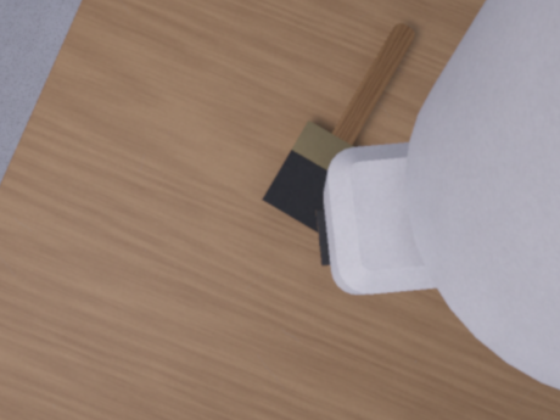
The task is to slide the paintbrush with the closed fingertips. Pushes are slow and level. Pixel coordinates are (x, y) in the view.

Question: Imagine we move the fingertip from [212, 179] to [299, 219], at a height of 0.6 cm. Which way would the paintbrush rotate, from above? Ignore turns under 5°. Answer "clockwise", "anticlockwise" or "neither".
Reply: anticlockwise
